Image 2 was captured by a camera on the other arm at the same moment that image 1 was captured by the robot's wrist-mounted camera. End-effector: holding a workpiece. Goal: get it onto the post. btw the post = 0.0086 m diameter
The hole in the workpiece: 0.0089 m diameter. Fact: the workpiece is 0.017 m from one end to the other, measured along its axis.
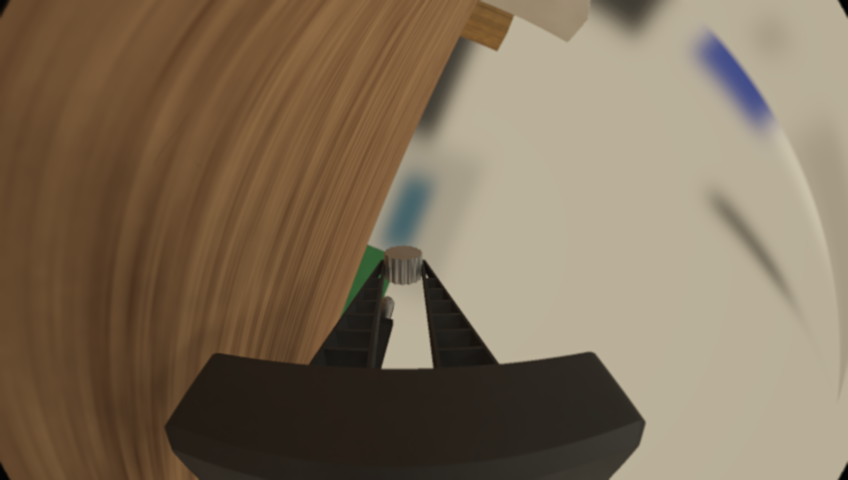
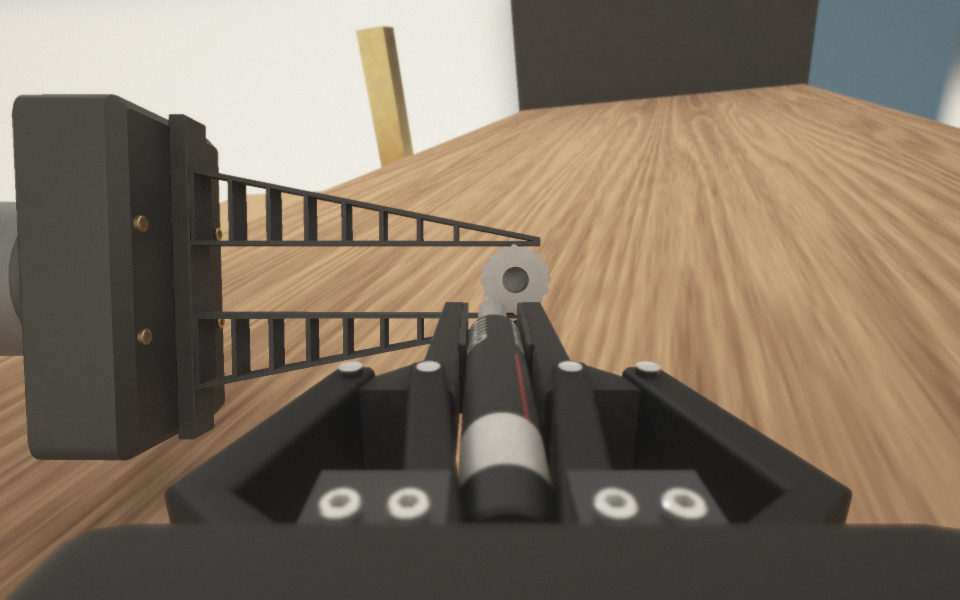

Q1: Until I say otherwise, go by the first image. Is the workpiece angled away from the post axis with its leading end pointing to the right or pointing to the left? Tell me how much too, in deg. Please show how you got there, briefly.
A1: Leading end at [403, 276]
10 mm back along its center line: [403, 262]
If it were straight, that would be at [407, 262]
The difference has a component of 3.9 px to the left
At about 1.61 px/mm, that's 3.9 / 1.61 = 2.4 mm
Its tail end leans asin(2.4 / 10) = 14° that way, so its leading end points to the right
So: 14 deg right
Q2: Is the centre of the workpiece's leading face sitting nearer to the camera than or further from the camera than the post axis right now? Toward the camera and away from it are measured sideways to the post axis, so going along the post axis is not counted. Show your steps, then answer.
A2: The first image: leading end at [403, 276], post at [388, 298]
The second image: leading end at [515, 280], post at [491, 310]
Let g be the gap along the axis, d the offset away from the first image's camera, and s the offset to the right in the first image
s ≈ 5.5 mm
In the first image it looks 15.7 mm out along the axis: 0.86 g + 0.52 d - 0.01 s = 15.7
In the second image it looks 8.6 mm across the axis (right is positive): 1.0 d - 0.03 s = 8.6
Solving: g = 13.0 mm, d = 8.8 mm
So: Further
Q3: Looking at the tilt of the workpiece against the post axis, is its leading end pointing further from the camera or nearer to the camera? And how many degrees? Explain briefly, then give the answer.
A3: If it were straight, the workpiece would be seen about 64° from end-on
It's seen about 63° from end-on
Its tail end leans 64 - 63 = 1° nearer to the camera, so its leading end points further from the camera
So: 1 deg further
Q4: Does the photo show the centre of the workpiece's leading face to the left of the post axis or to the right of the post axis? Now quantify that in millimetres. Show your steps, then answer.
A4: Leading end at [403, 276], post at [388, 298]
Gap along the axis ≈ 13.1 mm
Pushed straight on, it lands at [398, 293]
Its miss has a component of 8.6 px to the right
Scale that way ≈ 1.57 px/mm
Offset = 8.6 / 1.57 = 5.5 mm
So: 5.5 mm right
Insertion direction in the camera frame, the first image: [-0.27, 0.91, 0.32]
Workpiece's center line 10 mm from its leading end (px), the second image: [513, 279]
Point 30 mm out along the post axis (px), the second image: [490, 284]
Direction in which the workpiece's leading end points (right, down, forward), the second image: [-0.01, 0.06, -1.00]
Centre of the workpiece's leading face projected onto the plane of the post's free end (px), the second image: [518, 290]
